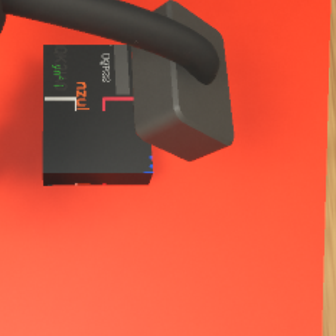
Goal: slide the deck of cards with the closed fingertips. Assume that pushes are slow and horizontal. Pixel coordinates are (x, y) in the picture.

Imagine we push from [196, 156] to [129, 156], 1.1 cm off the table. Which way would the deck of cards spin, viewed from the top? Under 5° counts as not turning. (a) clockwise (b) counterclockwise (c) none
a
